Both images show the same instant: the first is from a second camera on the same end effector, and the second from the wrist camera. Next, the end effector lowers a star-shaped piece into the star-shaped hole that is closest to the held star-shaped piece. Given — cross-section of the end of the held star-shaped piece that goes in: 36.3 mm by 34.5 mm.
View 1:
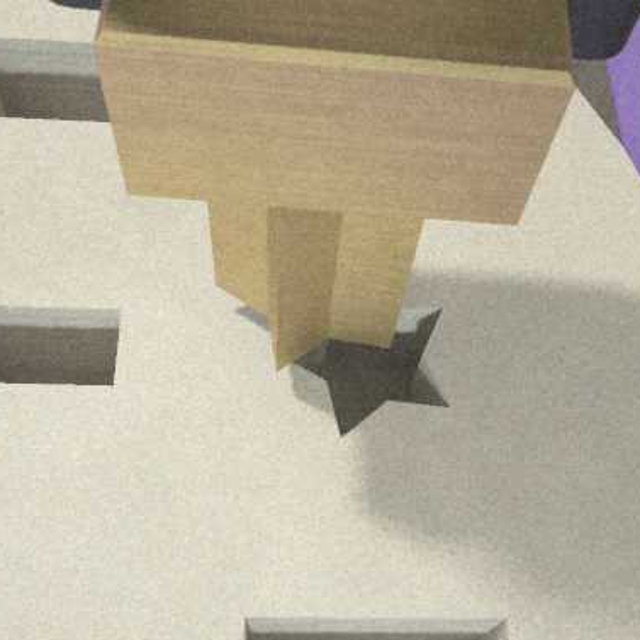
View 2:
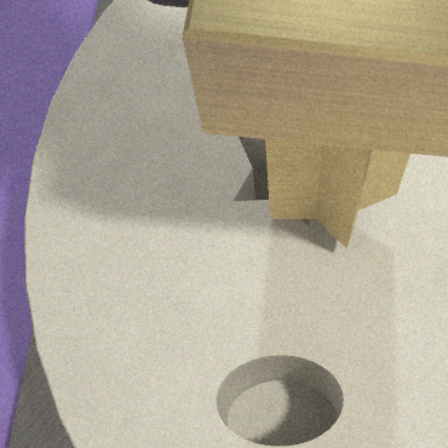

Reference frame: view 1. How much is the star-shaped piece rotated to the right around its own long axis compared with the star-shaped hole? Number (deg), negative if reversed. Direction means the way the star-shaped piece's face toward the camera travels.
-3

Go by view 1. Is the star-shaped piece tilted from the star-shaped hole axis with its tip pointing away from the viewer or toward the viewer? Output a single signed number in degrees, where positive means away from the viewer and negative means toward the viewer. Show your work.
If it were straight, the star-shaped piece would be seen about 32° from end-on
It's seen about 33° from end-on
Its top leans 33 - 32 = 1° away from the viewer, so its tip points toward the viewer
Final answer: -1

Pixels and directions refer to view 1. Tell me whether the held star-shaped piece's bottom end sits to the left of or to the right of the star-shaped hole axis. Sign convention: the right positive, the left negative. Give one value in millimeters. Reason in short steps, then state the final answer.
Tip at (313, 292), star-shaped hole at (369, 353)
Gap along the axis ≈ 6.5 mm
Pushed straight in, it lands at (311, 309)
Its miss has a component of 64.6 px to the left
Scale that way ≈ 4.96 px/mm
Offset = 64.6 / 4.96 = 13.0 mm
Final answer: -13.0

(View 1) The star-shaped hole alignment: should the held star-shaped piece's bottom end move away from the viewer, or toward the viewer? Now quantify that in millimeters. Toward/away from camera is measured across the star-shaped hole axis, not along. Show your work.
View 1: tip at (313, 292), star-shaped hole at (369, 353)
View 2: tip at (329, 188), star-shaped hole at (289, 169)
Let g be the gap along the axis, d the offset away from view 1's camera, and s the offset to the right in view 1
s ≈ -13.0 mm
In view 1 it looks 8.9 mm out along the axis: 0.48 g + 0.88 d + 0.07 s = 8.9
In view 2 it looks -5.0 mm out along the axis: 0.55 g - 0.82 d + 0.17 s = -5.0
Solving: g = 6.4 mm, d = 7.7 mm
Final answer: Toward, 7.7 mm

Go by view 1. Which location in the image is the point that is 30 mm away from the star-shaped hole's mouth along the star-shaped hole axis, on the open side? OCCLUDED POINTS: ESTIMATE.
(390, 270)

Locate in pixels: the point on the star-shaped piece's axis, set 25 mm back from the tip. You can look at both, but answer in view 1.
(320, 212)

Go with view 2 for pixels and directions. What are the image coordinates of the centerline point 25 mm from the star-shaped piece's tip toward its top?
(336, 135)

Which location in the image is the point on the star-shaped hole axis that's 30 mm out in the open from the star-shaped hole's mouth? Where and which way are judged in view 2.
(288, 102)

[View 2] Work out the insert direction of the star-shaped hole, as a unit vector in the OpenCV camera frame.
[-0.09, 0.37, 0.92]

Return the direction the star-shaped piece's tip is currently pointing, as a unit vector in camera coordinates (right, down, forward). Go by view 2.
[-0.10, 0.35, 0.93]

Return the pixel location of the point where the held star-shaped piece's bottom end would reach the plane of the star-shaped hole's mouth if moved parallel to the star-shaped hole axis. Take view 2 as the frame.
(328, 200)

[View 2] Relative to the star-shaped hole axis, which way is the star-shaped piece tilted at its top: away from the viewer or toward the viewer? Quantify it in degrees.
Toward, 1°

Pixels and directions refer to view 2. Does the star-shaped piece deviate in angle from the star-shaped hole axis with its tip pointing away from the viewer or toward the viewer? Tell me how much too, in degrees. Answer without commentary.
Away, 1°

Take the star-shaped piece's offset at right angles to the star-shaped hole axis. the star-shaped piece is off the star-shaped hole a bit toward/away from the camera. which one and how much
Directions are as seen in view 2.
toward, 9.5 mm

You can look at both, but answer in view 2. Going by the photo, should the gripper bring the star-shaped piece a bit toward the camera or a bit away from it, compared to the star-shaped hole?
A bit away from the camera, 9.5 mm.
